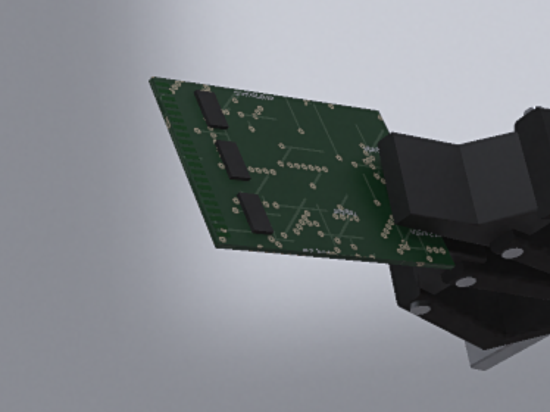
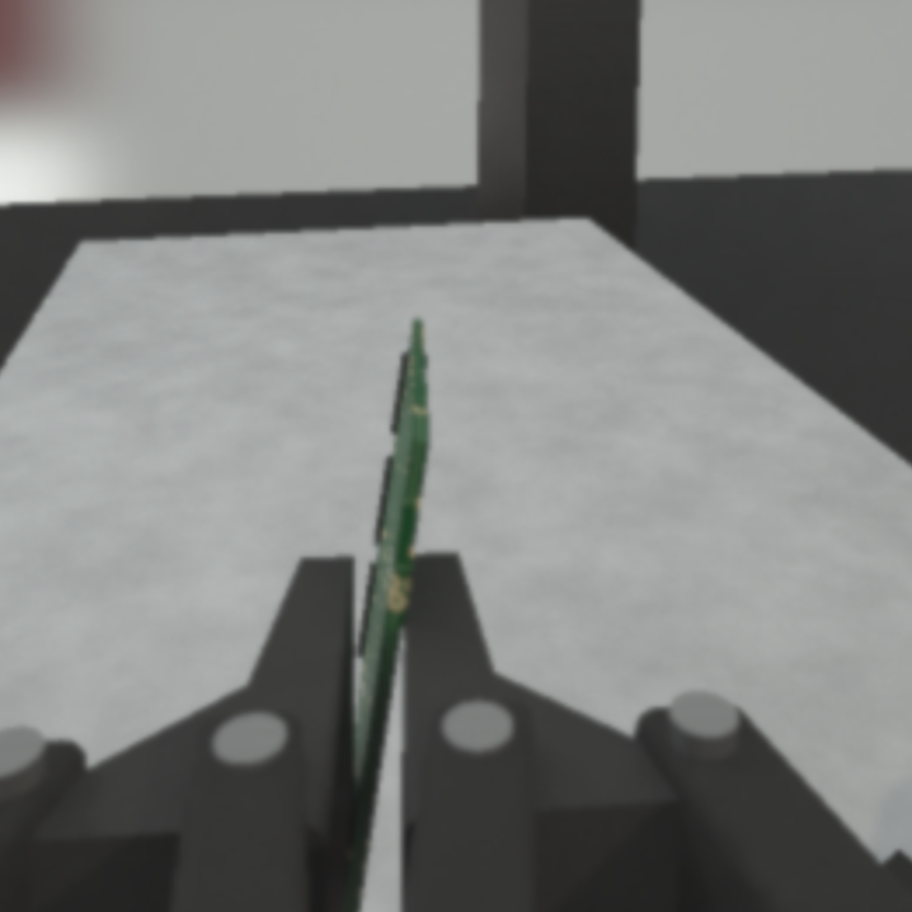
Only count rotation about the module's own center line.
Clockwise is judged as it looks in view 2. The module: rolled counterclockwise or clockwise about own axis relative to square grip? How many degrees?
8.6 degrees clockwise
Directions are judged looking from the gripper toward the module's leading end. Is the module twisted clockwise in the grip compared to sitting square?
Yes
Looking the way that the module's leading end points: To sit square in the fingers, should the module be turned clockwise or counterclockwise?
Counterclockwise
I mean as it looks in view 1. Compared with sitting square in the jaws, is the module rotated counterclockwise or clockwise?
Counterclockwise
